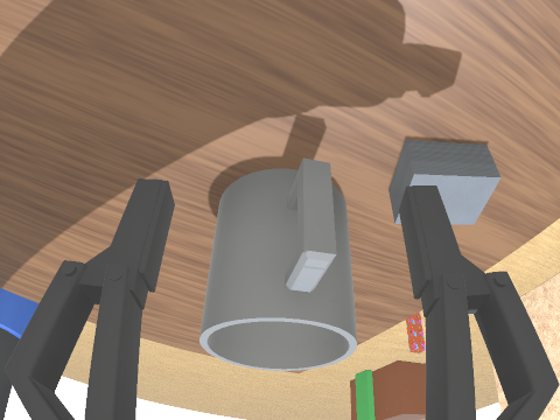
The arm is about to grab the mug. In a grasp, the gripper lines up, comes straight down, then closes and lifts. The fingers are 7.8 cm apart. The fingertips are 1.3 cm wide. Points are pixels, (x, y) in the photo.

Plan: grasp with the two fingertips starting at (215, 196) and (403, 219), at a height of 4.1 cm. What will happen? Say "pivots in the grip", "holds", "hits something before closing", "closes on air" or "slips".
holds
